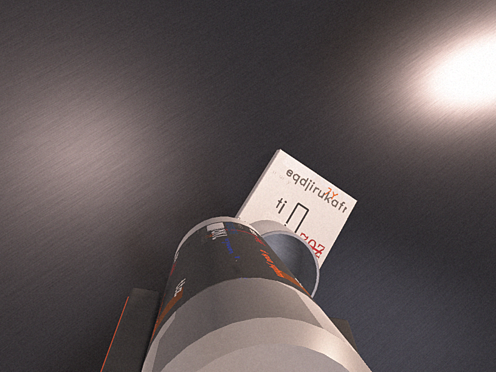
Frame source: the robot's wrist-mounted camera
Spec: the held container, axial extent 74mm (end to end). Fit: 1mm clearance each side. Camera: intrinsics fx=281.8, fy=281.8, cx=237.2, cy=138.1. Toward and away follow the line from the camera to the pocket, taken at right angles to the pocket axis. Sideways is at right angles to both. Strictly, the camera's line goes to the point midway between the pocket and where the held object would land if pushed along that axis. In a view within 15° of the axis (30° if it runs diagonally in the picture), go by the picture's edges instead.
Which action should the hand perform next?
Shift the held container 19.2 mm right and 26.5 mm away from the camera. Then guide it straight in.
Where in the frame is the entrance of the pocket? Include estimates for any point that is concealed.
(279, 274)
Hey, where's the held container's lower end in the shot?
(222, 263)
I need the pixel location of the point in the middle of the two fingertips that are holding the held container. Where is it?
(237, 321)
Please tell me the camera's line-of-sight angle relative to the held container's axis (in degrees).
19.3
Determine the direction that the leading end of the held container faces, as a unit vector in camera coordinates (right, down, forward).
[-0.13, 0.09, 0.99]
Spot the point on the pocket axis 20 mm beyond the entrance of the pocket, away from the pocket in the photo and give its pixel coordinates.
(292, 292)
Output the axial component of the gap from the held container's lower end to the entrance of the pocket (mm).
26.3
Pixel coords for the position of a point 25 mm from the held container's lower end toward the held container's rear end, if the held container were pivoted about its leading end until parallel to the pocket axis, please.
(228, 292)
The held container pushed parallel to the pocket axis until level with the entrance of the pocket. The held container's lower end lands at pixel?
(218, 244)
